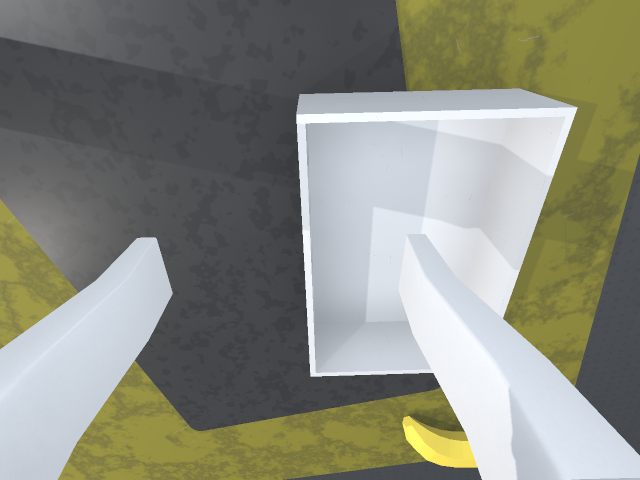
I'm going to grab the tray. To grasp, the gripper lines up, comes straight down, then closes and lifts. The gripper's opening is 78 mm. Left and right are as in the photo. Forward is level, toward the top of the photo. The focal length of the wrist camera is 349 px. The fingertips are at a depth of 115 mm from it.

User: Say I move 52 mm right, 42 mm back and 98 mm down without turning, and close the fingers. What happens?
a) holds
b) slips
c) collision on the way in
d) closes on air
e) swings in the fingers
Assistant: c

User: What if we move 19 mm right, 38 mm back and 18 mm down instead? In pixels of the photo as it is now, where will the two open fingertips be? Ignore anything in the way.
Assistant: (245, 313) and (425, 310)

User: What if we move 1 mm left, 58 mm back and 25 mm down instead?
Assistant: (210, 333) and (373, 330)

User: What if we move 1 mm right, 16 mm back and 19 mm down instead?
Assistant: (193, 270) and (389, 267)

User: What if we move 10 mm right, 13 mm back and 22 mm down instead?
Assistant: (216, 261) and (410, 258)

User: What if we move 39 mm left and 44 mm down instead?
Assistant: (110, 207) and (291, 205)

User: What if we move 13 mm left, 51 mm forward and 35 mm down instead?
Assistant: (126, 81) and (359, 79)

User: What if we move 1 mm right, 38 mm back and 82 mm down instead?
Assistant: (232, 236) and (365, 234)
